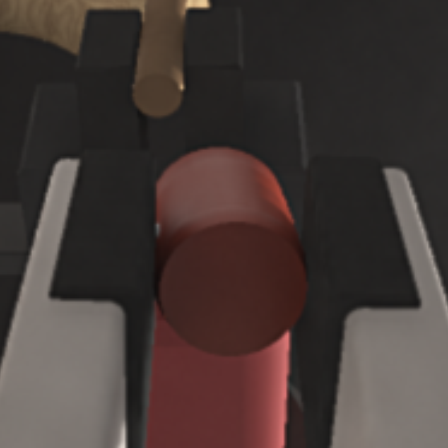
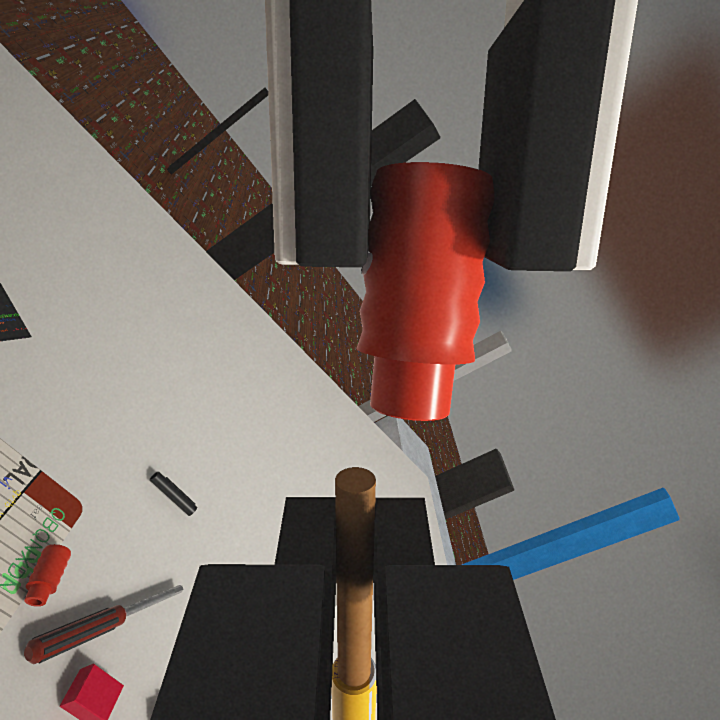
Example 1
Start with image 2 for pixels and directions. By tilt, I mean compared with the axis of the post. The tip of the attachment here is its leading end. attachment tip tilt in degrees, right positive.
-3.5
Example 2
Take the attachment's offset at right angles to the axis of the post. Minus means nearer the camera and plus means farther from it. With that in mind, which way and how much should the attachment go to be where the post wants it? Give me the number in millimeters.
+5.4 mm
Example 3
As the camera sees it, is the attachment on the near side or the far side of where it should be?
the near side
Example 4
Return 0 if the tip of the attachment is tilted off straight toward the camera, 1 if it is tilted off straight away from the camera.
0
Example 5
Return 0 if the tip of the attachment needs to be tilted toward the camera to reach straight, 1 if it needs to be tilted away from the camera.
1
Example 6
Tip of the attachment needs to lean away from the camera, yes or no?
Yes
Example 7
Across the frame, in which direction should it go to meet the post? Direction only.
left
